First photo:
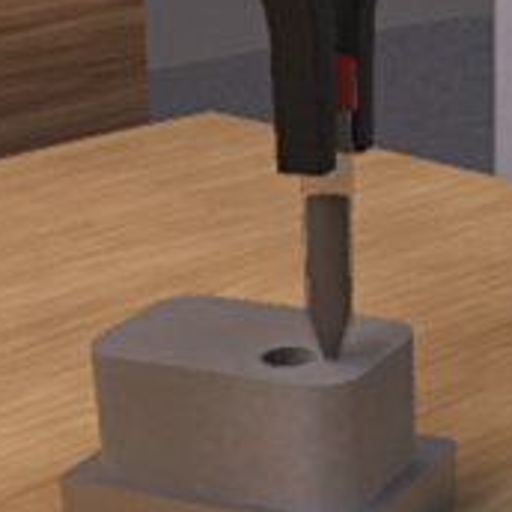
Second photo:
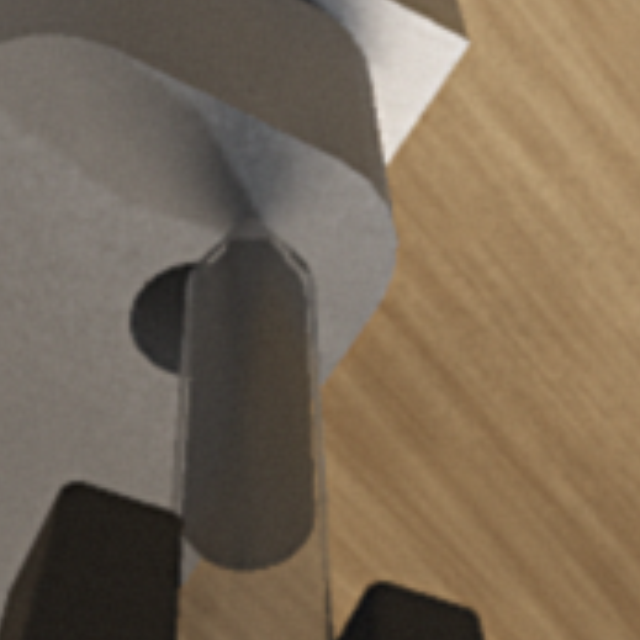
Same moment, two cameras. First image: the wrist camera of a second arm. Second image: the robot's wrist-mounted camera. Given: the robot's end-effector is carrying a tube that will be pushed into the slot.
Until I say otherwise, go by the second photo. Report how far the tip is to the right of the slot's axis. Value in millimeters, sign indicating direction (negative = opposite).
5
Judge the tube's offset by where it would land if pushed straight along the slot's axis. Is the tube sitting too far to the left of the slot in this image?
No
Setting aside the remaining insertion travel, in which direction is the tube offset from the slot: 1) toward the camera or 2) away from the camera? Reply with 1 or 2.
1
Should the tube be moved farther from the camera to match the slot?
Yes
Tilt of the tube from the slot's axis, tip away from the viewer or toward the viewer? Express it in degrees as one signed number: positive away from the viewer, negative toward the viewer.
1
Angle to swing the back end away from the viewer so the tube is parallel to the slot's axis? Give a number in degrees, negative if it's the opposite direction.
1
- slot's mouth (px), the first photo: [288, 356]
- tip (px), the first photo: [331, 361]
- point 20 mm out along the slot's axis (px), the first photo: [283, 272]
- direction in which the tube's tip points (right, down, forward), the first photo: [-0.01, 0.89, 0.45]
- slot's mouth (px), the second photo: [198, 320]
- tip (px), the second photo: [251, 230]
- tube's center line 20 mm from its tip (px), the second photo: [250, 366]
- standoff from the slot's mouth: 0 mm
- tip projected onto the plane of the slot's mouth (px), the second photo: [251, 229]
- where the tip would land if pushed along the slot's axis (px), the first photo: [331, 362]
